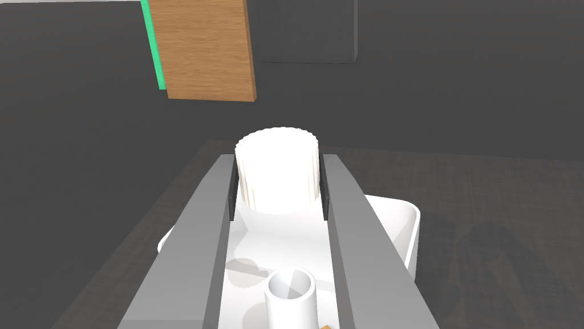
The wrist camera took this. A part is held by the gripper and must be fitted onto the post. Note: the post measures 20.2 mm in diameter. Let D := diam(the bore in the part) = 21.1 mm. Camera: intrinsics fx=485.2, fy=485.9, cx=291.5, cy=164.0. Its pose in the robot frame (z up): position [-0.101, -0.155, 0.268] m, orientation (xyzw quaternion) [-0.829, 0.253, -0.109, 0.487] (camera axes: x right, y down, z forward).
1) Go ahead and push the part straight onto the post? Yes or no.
Yes. It's lined up and straight, so push it straight on.

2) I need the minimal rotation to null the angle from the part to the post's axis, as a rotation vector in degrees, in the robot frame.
[1, 0, 0]

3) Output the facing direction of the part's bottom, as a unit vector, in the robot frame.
[0.00, -0.02, -1.00]

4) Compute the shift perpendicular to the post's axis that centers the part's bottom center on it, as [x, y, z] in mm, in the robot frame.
[0.0, 0.0, 0.0]

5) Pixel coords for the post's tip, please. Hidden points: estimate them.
(289, 283)

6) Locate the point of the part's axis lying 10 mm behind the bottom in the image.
(278, 166)

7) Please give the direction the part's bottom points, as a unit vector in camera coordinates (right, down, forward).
[0.08, 0.87, 0.49]

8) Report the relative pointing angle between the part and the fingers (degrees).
92

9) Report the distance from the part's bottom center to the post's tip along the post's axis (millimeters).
42.6

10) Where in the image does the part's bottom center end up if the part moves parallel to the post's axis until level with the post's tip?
(289, 283)
